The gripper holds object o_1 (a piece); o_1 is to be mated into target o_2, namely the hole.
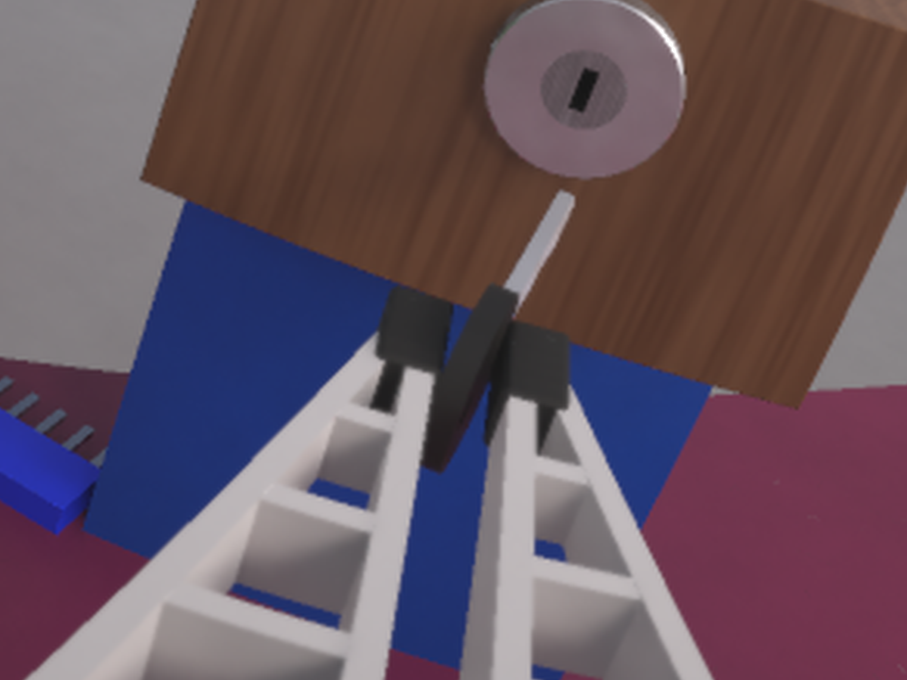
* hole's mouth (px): (583, 90)
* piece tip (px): (565, 204)
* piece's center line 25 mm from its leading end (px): (513, 296)
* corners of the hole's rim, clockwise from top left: (584, 67), (600, 72), (583, 113), (567, 107)
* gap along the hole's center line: 31.3 mm
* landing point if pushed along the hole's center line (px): (577, 112)
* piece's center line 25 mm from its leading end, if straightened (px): (552, 299)
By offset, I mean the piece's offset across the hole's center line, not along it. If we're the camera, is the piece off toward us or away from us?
away from us
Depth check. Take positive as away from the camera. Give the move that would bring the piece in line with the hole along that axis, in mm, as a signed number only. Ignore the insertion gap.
-3.6
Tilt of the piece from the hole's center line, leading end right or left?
right
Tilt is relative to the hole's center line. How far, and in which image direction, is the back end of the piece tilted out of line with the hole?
10° to the left
